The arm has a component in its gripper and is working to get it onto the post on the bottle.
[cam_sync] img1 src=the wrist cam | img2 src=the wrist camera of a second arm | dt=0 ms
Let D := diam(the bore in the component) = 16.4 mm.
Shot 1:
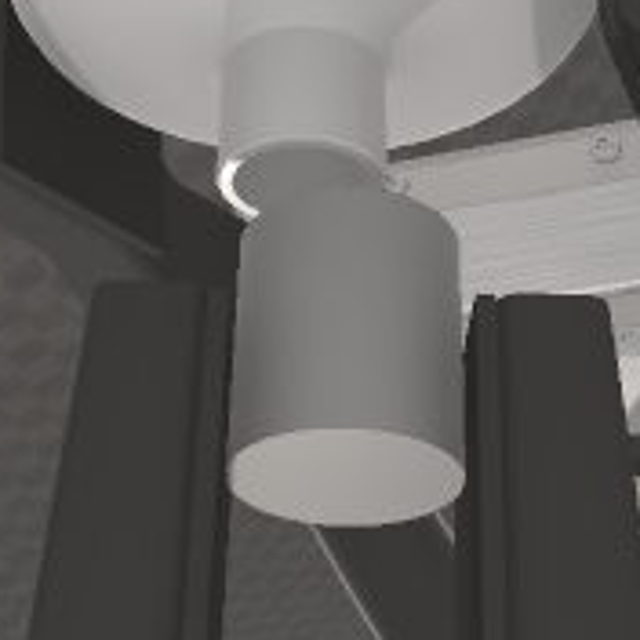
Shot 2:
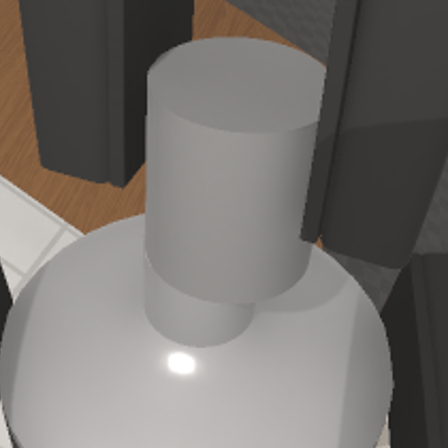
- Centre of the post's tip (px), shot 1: [301, 184]
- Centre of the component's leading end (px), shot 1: [350, 248]
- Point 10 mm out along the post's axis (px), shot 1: [300, 284]
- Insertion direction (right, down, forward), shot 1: [0.02, -0.89, 0.45]
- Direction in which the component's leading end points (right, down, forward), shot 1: [0.05, -0.86, 0.52]
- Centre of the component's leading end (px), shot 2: [228, 247]
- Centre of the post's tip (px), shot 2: [203, 242]
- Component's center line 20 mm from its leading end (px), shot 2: [241, 103]
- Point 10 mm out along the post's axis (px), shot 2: [207, 182]
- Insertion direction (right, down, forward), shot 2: [-0.02, 0.69, 0.73]
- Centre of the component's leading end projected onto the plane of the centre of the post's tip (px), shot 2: [225, 272]
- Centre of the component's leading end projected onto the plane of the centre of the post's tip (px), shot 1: [349, 205]

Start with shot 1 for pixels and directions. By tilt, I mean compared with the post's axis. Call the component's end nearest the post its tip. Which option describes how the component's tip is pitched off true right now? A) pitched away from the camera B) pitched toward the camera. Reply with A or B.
A

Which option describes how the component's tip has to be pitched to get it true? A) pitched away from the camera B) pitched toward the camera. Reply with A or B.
B

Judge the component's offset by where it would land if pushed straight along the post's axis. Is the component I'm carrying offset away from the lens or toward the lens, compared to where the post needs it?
It's offset away from the lens.

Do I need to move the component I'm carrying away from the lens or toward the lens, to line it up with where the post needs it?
I need to move it toward the lens.

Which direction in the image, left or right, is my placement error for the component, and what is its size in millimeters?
Right, 4.3 mm

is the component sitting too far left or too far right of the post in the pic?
too far right

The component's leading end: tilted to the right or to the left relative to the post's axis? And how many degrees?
Right, 1.1°

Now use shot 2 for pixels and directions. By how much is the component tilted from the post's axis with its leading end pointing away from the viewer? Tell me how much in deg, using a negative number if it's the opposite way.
-4.6
